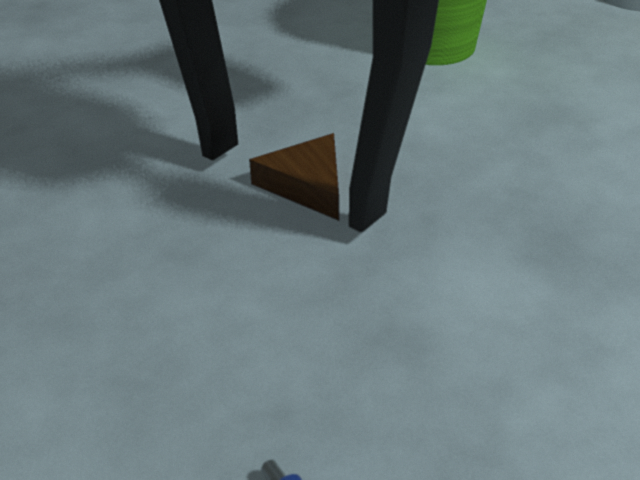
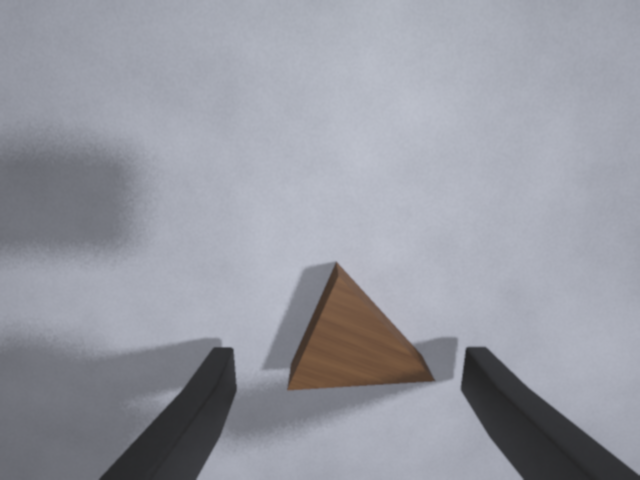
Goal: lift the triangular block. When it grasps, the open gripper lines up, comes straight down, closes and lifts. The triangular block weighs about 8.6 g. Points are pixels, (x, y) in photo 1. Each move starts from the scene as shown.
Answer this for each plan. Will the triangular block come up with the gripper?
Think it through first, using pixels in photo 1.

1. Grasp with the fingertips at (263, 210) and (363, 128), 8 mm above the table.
Way in: clear.
The fingers overlap it by 7 mm from their tips.
Width at the pads: 39 mm
Once gripped, the pads press on it head-on.
Weight: about 8.6 g
Center of mass: (307, 174), 5 mm horizontally from the middle of where it's gripped
The pads can hold that.
Answer: Yes.

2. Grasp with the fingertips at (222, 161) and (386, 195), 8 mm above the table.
Way in: clear.
The fingers overlap it by 6 mm from their tips.
Width at the pads: 45 mm
Once gripped, the pads press on it about 10° from head-on.
Weight: about 8.6 g
Center of mass: (307, 174), 6 mm horizontally from the middle of where it's gripped
The pads can hold that.
Answer: Yes.

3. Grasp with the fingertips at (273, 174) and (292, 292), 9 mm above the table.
Way in: a finger hits the triangular block at (293, 163).
Answer: No.
